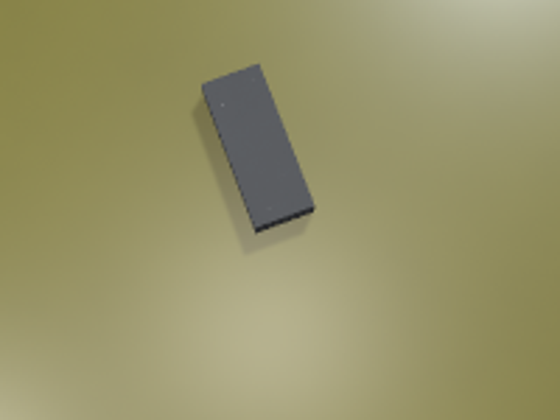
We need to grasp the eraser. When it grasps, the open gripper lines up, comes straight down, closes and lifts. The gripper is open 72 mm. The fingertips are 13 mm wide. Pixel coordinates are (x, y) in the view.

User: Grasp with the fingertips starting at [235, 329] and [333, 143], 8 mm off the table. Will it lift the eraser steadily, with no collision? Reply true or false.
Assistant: false
